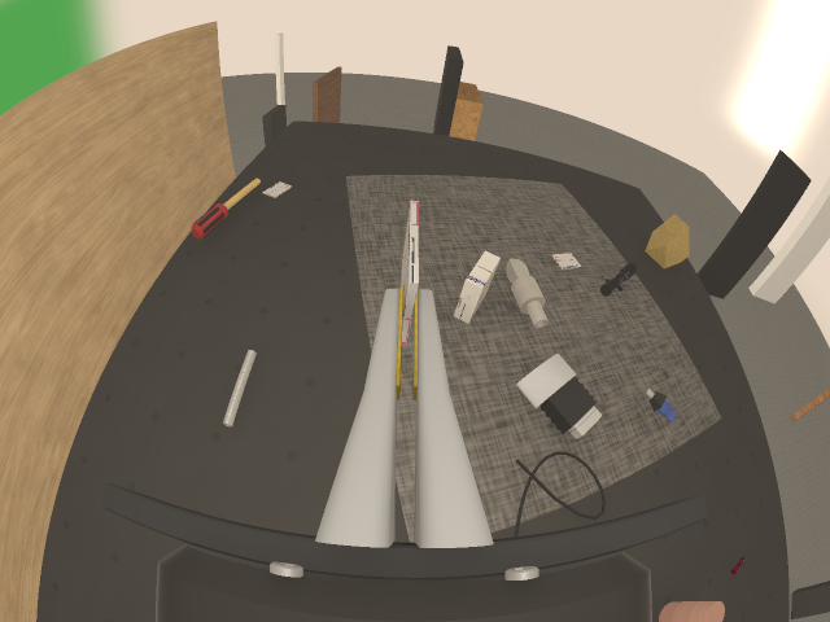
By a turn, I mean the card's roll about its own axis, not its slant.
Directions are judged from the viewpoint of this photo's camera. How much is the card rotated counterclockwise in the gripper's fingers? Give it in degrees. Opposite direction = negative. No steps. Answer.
-5
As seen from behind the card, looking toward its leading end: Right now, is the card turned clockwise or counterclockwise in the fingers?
clockwise
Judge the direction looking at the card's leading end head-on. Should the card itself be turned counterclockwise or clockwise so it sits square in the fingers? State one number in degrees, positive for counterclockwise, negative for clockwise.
-5
